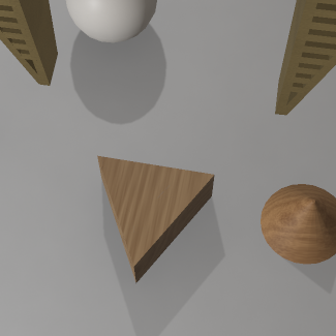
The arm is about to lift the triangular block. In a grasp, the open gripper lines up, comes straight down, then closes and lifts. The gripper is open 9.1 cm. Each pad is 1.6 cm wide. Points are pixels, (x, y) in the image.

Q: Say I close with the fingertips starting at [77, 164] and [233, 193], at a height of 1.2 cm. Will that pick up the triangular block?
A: Yes.
